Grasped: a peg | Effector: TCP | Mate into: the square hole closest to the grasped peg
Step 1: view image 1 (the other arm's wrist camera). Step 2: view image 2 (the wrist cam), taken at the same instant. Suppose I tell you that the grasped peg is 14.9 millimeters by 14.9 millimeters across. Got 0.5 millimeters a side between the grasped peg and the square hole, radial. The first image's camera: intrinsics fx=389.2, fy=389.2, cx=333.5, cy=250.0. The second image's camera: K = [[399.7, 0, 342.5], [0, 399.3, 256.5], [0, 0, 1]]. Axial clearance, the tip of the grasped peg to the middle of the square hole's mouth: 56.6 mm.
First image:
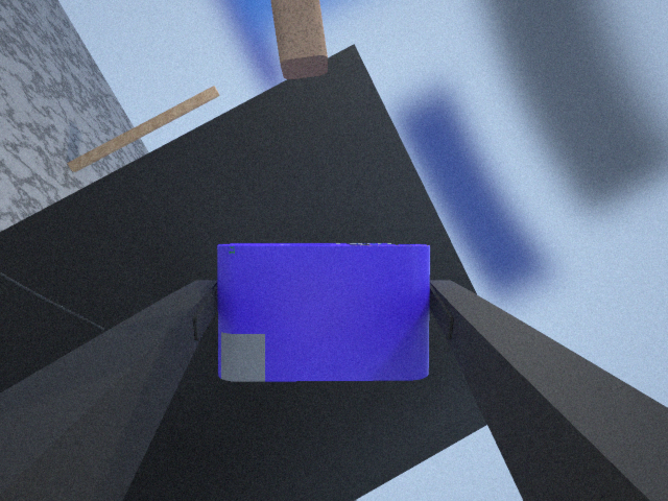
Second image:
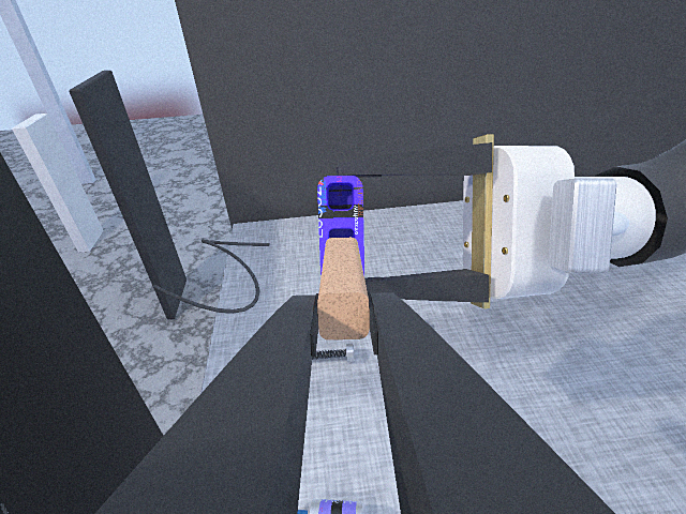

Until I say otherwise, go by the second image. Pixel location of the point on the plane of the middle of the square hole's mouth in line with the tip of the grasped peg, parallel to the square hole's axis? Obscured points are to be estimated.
[341, 241]

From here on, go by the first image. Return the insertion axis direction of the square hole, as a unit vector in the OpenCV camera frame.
[0.00, 1.00, 0.04]

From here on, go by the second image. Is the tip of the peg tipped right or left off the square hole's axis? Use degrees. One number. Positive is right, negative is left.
0

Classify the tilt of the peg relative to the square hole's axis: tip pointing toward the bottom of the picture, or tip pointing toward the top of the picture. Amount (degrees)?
Up, 8°

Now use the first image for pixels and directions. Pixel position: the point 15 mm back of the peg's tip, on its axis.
[297, 20]

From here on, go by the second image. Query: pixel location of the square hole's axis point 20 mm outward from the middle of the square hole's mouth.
[341, 245]

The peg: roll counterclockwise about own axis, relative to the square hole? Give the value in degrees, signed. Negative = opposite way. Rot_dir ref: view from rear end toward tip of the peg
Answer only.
0

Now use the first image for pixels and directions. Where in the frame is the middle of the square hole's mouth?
[304, 244]

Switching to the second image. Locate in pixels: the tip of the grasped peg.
[341, 253]

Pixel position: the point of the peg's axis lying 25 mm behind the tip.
[342, 270]

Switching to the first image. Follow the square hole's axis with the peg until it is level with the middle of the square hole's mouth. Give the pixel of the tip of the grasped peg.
[304, 244]

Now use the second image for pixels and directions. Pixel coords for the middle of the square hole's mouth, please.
[341, 241]

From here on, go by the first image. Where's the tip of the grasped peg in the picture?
[304, 68]
